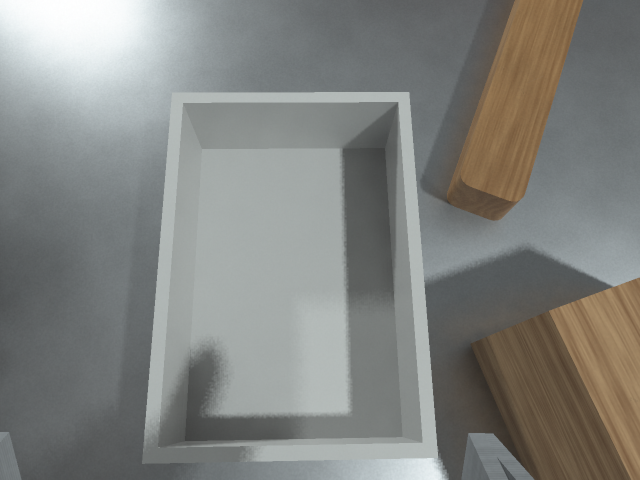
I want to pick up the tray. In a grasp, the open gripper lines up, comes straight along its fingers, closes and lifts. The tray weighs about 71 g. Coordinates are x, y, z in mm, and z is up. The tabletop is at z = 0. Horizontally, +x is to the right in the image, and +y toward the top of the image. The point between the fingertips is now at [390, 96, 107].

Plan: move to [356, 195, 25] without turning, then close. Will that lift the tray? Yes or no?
Yes
